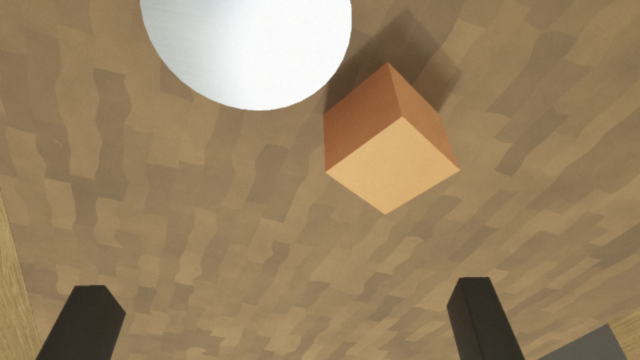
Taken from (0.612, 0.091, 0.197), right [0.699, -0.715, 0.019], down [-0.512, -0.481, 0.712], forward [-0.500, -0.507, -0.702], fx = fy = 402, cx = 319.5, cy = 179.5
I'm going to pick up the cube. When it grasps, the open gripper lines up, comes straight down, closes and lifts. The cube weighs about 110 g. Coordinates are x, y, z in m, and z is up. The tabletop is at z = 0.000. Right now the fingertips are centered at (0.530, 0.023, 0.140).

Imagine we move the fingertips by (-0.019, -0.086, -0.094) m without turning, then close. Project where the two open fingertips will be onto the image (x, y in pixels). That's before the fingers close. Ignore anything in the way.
(298, 212) and (463, 208)

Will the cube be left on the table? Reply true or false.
true
